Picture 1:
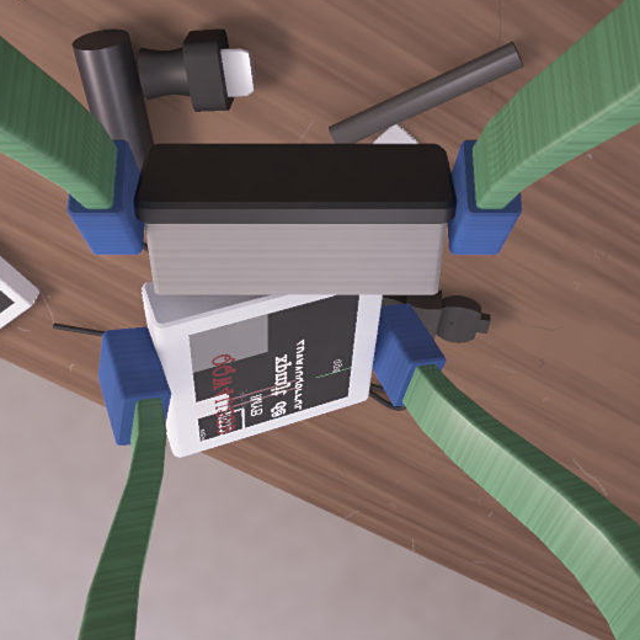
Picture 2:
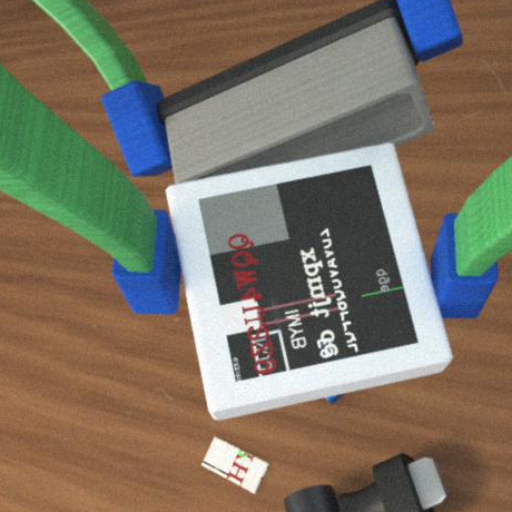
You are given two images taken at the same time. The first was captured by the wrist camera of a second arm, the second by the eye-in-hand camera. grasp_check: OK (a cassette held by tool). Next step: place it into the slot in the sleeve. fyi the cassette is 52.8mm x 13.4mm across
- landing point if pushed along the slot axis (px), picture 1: x=266, y=265
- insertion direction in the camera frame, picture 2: [-0.20, -0.91, 0.37]
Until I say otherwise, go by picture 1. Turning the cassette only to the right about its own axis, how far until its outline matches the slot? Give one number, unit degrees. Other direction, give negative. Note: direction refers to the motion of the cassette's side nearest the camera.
-21.0
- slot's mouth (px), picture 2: x=305, y=157
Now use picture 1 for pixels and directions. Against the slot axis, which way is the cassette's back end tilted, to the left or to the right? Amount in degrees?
1.5° left
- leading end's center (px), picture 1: x=266, y=273
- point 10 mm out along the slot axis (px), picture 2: x=314, y=193
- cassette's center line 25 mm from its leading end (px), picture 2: x=304, y=274
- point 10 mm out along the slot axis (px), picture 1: x=297, y=298
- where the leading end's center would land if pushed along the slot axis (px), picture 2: x=279, y=166
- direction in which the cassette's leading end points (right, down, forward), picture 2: [-0.22, -0.94, 0.25]
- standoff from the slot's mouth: 2.3 mm
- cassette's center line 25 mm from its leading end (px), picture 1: x=266, y=344
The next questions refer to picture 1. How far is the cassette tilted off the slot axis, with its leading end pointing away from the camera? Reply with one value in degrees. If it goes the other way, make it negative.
-7.5
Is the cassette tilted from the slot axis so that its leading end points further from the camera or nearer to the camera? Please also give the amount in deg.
7.5° nearer
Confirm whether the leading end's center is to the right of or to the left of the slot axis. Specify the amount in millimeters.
6.6 mm left
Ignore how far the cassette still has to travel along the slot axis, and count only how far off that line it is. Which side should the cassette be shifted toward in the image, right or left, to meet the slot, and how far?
Right, 6.6 mm
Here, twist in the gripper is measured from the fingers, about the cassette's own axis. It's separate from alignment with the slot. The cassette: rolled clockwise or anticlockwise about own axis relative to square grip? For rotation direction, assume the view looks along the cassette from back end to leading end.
clockwise
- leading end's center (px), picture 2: x=280, y=175
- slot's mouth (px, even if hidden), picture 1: x=296, y=264
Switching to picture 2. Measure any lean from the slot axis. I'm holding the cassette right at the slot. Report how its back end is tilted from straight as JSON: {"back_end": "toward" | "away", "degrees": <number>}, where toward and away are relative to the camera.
{"back_end": "away", "degrees": 7.7}
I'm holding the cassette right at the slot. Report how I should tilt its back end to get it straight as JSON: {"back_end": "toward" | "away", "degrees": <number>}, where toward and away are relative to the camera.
{"back_end": "toward", "degrees": 7.7}
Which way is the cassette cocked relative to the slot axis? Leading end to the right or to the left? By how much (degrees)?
0.2° left
